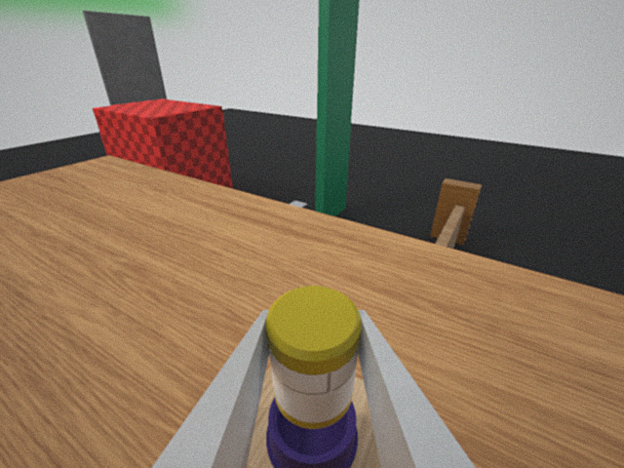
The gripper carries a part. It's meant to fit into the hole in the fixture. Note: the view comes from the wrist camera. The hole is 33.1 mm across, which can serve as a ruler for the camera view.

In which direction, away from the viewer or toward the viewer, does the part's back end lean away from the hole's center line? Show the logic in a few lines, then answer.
If it were straight, the part would be seen about 34° from end-on
It's seen about 29° from end-on
Its back end leans 34 - 29 = 5° toward the viewer, so its bottom points away from the viewer
Answer: Toward
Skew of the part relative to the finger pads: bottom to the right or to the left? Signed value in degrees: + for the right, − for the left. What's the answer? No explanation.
0
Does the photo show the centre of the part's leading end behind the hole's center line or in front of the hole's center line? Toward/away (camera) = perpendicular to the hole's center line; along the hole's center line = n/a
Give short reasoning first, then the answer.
Bottom at (313, 390), hole at (312, 414)
Gap along the axis ≈ 27.0 mm
Pushed straight in, it lands at (313, 427)
Its miss has a component of 12.9 px toward the viewer
Scale that way ≈ 2.19 px/mm
Offset = 12.9 / 2.19 = 5.9 mm
Answer: In front
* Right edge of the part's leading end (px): (347, 391)
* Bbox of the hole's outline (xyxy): [276, 382, 347, 453]
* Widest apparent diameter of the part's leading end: 67 px
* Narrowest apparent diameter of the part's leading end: 64 px
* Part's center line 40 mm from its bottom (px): (313, 325)
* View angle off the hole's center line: 30°
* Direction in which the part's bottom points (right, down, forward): [0.00, 0.82, 0.58]
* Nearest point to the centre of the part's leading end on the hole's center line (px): (312, 377)
